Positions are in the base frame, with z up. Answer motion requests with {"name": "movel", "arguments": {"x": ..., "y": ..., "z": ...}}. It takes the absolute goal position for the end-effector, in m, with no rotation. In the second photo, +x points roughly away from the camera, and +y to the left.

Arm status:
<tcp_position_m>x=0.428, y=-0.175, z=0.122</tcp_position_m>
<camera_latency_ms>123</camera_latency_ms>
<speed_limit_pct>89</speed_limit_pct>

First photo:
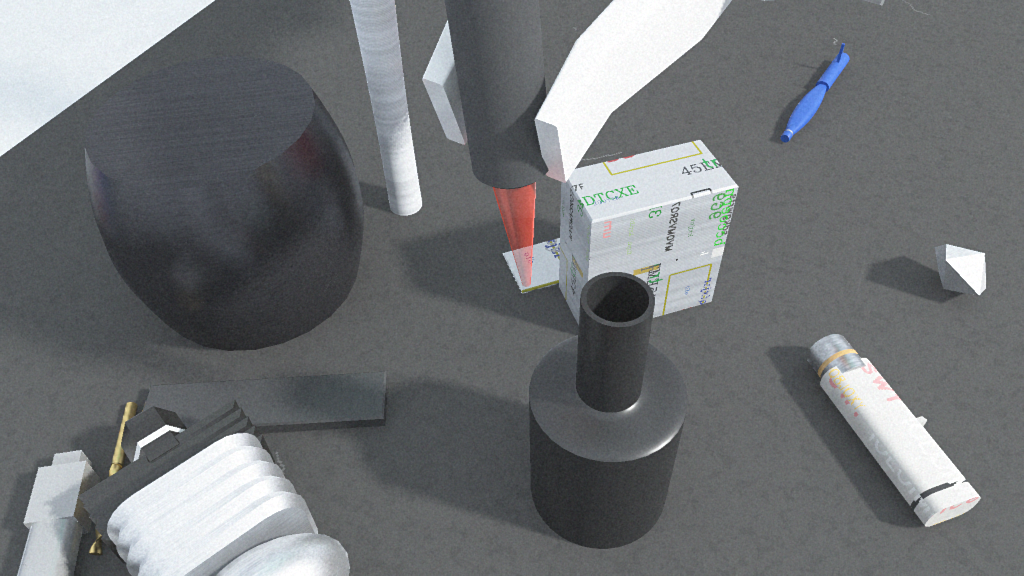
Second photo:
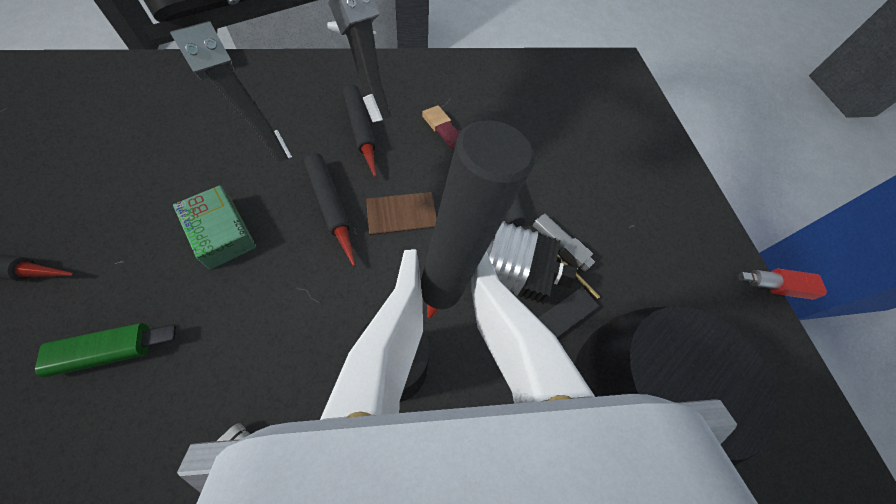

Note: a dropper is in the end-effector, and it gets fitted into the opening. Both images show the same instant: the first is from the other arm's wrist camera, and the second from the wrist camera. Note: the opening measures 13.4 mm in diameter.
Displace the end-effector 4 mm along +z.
{"name": "movel", "arguments": {"x": 0.428, "y": -0.175, "z": 0.126}}
